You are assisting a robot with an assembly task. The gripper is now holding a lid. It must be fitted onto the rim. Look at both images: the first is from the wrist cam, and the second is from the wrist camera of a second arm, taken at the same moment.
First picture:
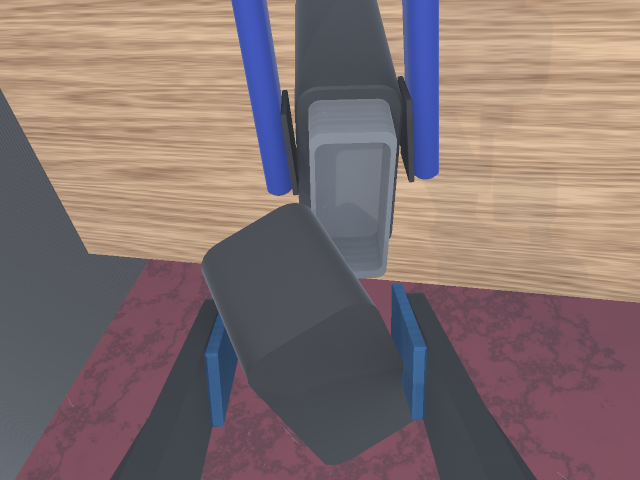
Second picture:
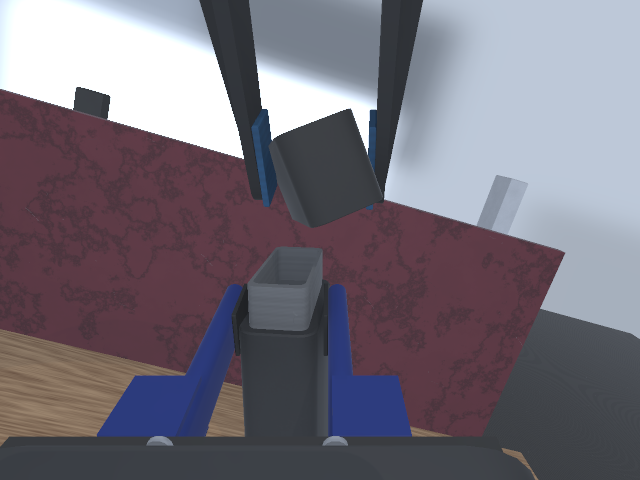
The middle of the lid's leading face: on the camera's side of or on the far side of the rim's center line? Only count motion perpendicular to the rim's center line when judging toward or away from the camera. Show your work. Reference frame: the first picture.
The first picture: leading end at [292, 294], rim at [351, 213]
The second picture: leading end at [332, 209], rim at [289, 264]
Let g be the gap along the axis, d the offset away from the first picture's camera, and s the offset to the right in the first picture
s ≈ -15.1 mm
In the first picture it looks 17.5 mm out along the axis: 0.64 g + 0.77 d + 0.06 s = 17.5
In the second picture it looks 20.1 mm out along the axis: 0.95 g + 0.31 d + 0.05 s = 20.1
Solving: g = 19.4 mm, d = 7.8 mm
=> far side
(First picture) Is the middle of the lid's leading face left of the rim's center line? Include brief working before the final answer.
Leading end at [292, 294], rim at [351, 213]
Gap along the axis ≈ 19.5 mm
Pushed straight on, it lands at [292, 238]
Its miss has a component of 59.4 px left
Scale that way ≈ 3.94 px/mm
Offset = 59.4 / 3.94 = 15.1 mm
=> yes
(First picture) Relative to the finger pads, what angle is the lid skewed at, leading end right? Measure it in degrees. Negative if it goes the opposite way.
-22
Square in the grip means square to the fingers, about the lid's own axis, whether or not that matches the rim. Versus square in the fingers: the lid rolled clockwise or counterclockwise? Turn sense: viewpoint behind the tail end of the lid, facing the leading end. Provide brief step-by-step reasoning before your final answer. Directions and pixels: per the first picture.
Across its leading end, its midline runs from [244, 323] to [340, 265]
Square in the fingers, that would run from [239, 312] to [343, 277]
So it's rolled about 19° counterclockwise
=> counterclockwise
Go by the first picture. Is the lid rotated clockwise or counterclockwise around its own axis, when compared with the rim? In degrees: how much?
20° counterclockwise
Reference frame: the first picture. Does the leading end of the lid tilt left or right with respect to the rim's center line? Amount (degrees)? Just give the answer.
22° left
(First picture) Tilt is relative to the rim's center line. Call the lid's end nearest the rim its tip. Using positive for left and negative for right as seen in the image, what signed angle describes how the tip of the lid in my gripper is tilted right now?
22°
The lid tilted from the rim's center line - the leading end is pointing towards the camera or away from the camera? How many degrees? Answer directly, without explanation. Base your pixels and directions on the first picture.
2° towards
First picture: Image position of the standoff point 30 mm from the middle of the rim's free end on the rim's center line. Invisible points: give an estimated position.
[360, 302]
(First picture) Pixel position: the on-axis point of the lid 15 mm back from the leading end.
[318, 341]
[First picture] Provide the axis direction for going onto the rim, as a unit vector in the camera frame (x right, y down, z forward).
[-0.03, -0.67, 0.74]
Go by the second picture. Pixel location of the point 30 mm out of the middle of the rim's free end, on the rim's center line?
[288, 183]
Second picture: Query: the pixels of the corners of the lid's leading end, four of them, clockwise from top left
[290, 218], [345, 196], [388, 197], [313, 229]
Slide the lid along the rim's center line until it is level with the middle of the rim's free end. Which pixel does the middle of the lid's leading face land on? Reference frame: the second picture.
[331, 259]
